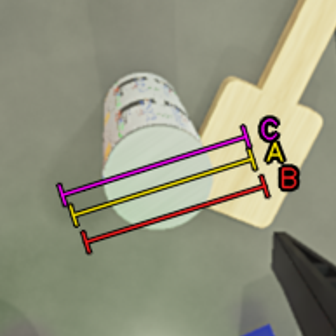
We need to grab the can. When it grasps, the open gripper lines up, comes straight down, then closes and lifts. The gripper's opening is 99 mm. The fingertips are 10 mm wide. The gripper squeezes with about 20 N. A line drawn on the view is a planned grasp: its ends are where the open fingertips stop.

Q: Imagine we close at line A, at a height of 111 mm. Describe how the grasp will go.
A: It's held firmly, and lifts cleanly.
